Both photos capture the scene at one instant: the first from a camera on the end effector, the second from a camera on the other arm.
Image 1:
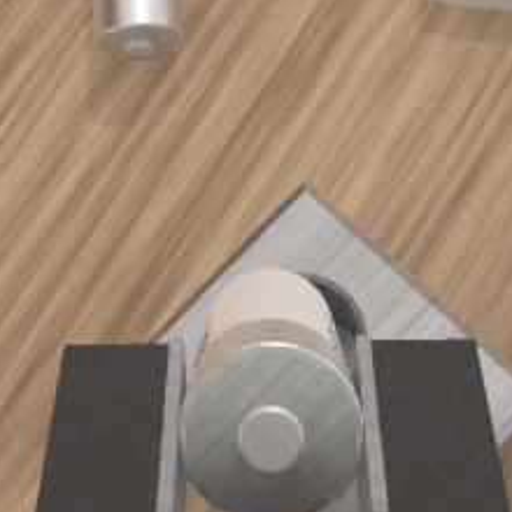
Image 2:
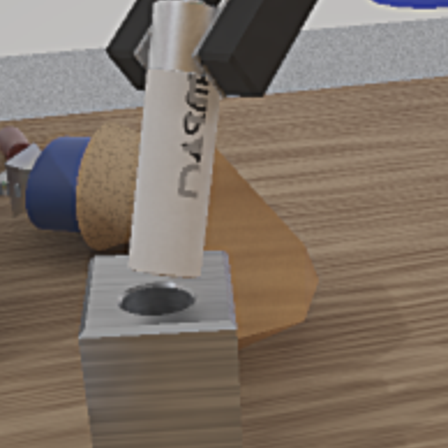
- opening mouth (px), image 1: [298, 339]
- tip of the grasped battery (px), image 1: [269, 330]
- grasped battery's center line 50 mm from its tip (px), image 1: [271, 436]
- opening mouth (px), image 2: [156, 298]
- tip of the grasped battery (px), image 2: [164, 273]
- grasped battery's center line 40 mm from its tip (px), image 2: [186, 62]
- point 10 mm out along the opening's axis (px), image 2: [152, 251]
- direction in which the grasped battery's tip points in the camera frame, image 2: [-0.13, 0.97, 0.20]
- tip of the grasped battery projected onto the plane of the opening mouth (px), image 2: [166, 301]
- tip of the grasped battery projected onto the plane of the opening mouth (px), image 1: [275, 340]
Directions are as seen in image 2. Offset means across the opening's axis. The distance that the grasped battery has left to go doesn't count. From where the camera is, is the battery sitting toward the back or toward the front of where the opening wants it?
front
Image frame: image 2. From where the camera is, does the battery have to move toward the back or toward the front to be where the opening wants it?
back
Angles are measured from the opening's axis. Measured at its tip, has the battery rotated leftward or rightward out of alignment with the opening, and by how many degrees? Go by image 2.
Leftward, 11°
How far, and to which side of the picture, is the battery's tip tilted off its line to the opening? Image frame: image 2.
11° to the left
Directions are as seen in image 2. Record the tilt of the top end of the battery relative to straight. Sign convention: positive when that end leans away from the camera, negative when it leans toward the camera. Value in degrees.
19°
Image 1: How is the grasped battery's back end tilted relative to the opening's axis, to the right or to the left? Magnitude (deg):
right, 6°
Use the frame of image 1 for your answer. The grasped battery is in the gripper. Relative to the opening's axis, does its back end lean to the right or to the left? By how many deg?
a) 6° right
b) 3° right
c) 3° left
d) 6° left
a
